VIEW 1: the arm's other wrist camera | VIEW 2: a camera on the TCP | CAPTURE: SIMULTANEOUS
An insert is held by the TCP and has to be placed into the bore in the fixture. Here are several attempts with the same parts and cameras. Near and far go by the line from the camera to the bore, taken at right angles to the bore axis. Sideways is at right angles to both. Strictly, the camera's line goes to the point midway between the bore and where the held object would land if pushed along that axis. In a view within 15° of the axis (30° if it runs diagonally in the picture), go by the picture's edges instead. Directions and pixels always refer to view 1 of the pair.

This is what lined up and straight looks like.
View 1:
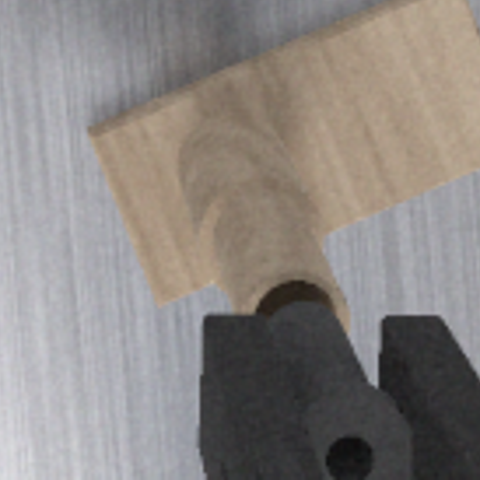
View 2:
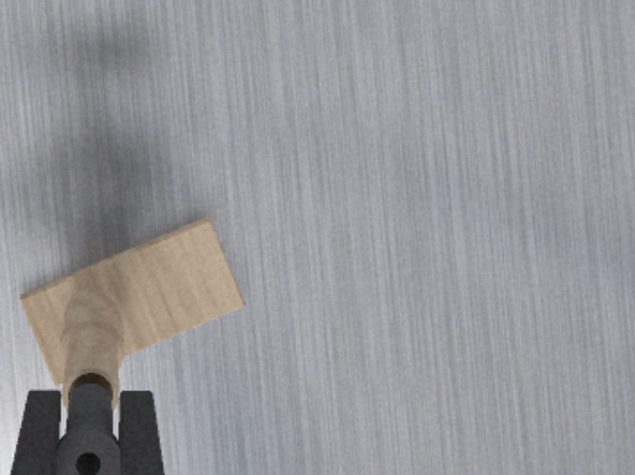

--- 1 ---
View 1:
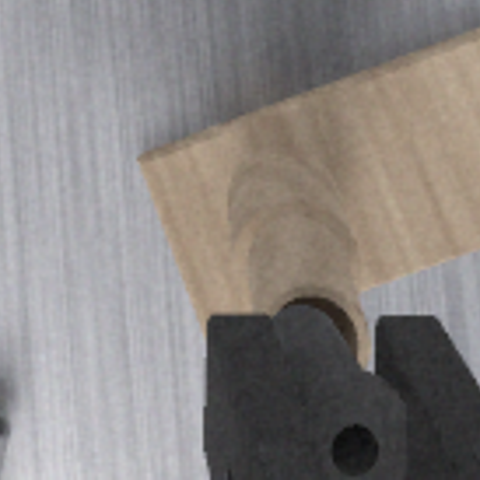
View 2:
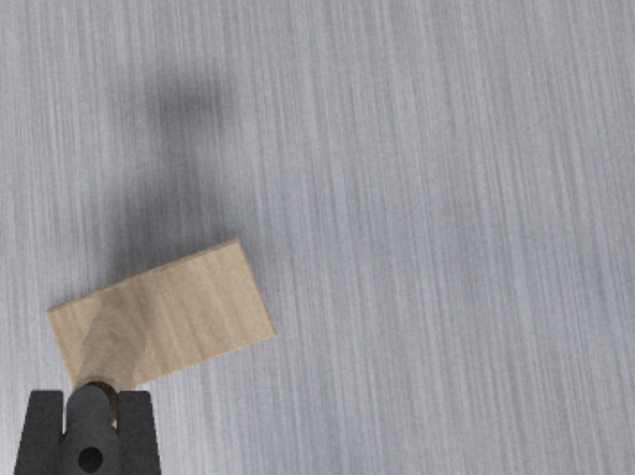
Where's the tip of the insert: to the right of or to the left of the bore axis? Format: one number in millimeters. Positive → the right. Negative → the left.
-1.9
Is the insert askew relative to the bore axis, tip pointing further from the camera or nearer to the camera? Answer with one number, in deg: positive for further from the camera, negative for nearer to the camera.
-3
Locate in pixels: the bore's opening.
(313,342)
